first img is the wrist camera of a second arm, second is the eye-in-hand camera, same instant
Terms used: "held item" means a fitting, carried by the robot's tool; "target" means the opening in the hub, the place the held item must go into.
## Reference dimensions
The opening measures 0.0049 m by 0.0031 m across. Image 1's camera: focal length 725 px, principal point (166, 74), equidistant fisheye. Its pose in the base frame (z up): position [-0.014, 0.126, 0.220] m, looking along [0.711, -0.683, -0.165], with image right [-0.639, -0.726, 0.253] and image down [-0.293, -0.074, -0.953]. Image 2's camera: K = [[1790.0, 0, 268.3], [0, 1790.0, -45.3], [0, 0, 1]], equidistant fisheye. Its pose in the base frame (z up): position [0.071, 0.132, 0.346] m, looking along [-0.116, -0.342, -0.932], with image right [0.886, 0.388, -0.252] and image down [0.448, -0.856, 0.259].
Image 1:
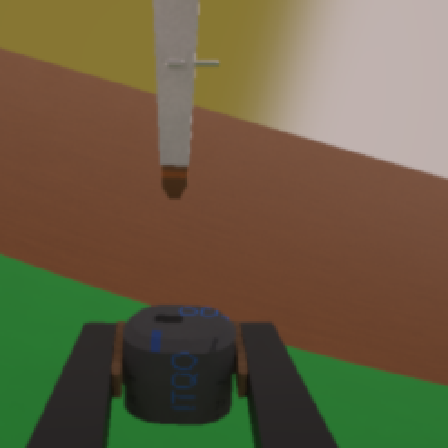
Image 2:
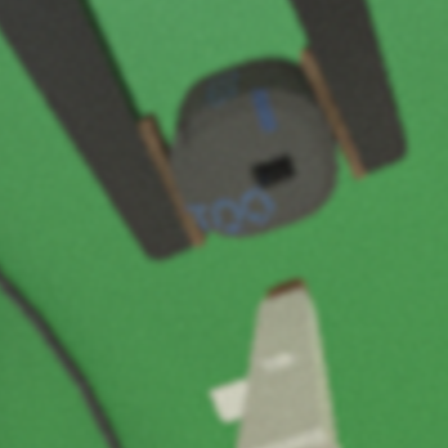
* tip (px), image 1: (174, 197)
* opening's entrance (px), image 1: (168, 318)
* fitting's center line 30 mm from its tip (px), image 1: (176, 23)
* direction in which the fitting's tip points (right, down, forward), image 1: [-0.01, 0.99, 0.11]
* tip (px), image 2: (287, 285)
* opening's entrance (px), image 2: (273, 172)
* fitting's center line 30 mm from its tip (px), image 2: (288, 415)
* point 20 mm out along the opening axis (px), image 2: (273, 235)
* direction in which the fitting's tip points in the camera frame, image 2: [0.01, -0.22, 0.98]
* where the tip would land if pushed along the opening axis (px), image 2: (287, 216)
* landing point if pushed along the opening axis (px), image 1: (173, 304)

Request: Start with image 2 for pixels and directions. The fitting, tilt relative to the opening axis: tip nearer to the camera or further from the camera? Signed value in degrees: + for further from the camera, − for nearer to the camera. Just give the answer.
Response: 0.0

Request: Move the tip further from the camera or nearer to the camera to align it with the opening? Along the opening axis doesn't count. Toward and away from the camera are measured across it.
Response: nearer

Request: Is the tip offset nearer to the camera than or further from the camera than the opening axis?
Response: further

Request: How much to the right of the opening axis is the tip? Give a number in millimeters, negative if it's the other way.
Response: +1.6

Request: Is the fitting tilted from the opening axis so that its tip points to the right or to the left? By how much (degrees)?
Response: 0.0°

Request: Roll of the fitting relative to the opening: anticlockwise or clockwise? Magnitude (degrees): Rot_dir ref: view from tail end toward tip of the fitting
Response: Hard to tell from this view: somewhere between 9.0° clockwise and 22.0° anticlockwise. A closer look or another angle would help.

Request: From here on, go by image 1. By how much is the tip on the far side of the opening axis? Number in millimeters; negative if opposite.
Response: +5.7

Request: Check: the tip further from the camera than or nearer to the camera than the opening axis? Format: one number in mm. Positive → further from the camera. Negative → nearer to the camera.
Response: +5.7
